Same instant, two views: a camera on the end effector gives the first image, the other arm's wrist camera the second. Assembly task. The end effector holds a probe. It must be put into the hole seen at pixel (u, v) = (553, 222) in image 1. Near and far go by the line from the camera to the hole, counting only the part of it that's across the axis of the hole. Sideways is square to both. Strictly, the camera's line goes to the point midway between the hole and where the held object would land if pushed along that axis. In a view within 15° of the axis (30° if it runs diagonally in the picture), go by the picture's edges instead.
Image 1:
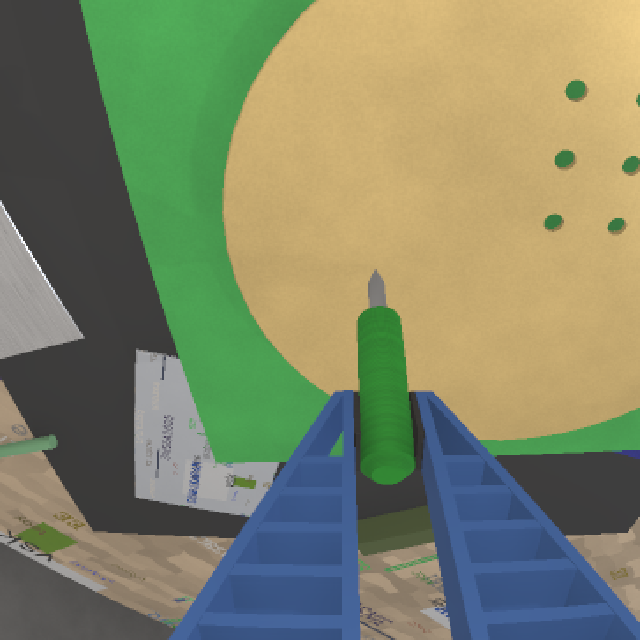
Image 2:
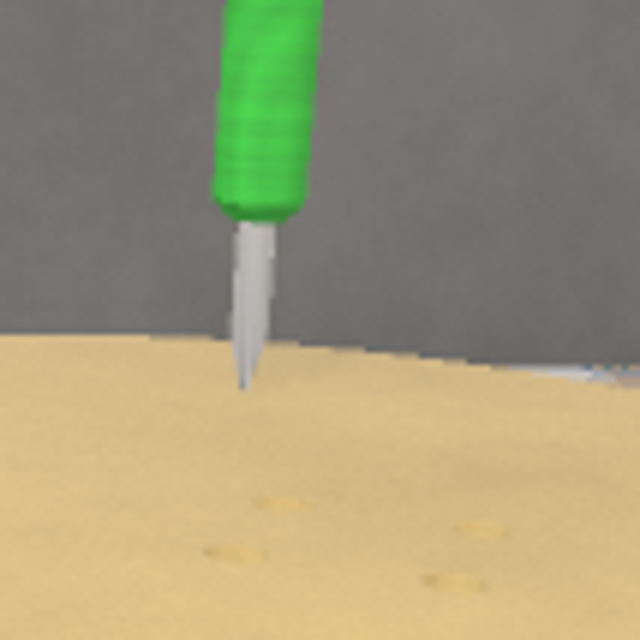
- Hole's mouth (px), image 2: [283, 504]
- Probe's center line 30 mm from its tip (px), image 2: [265, 114]
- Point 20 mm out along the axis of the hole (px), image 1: [577, 269]
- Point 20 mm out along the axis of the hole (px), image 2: [302, 280]
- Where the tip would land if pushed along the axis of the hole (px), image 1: [375, 268]

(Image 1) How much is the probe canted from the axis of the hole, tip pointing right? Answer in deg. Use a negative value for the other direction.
0.0
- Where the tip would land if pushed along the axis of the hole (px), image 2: [243, 397]
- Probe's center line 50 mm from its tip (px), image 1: [385, 420]
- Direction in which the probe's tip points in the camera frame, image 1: [0.00, -0.77, 0.64]
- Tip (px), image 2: [244, 391]

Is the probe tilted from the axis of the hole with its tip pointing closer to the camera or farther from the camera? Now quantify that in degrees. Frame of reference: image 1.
0.0°
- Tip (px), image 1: [375, 270]

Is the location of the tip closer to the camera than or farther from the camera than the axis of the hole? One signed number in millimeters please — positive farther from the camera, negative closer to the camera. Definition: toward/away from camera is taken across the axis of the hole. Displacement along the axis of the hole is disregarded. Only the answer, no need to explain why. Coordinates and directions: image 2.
46.7

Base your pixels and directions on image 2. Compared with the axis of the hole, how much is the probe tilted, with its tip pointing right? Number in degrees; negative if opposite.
0.0
